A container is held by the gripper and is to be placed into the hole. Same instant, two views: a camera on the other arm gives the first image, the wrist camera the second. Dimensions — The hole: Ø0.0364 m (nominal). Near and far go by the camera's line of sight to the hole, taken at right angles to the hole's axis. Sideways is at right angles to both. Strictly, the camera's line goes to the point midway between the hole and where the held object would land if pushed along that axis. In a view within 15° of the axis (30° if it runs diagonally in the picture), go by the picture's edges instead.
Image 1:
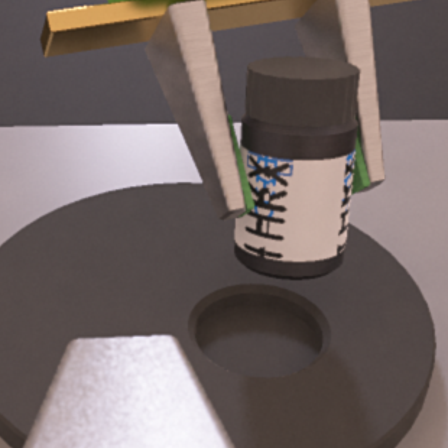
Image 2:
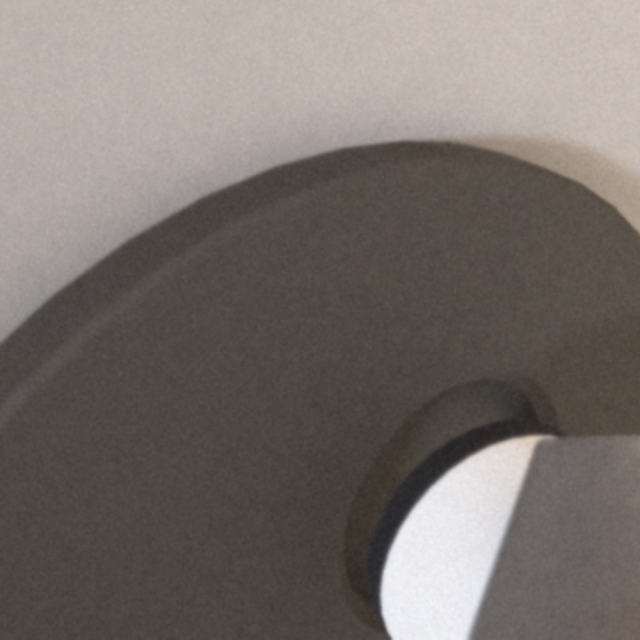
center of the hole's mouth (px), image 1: (258, 327)
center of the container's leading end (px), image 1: (288, 261)
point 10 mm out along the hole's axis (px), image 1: (261, 300)
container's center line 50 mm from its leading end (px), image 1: (301, 85)
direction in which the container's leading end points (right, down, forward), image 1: [0.00, 0.91, 0.40]
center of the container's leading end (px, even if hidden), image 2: (478, 526)
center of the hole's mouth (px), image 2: (460, 503)
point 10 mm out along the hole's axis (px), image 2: (508, 537)
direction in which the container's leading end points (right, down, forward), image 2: [-0.55, -0.32, 0.77]
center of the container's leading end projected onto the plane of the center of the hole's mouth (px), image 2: (402, 472)
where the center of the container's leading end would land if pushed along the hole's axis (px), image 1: (283, 301)

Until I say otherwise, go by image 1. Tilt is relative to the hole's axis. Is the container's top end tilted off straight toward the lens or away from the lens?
Away from the lens, 14 degrees.

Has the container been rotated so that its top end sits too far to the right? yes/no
no

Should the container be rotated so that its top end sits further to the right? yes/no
yes

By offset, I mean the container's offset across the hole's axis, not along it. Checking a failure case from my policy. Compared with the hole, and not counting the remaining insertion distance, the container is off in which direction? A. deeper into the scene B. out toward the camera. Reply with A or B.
A

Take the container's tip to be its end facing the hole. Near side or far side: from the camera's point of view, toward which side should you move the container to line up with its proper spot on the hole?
Near side
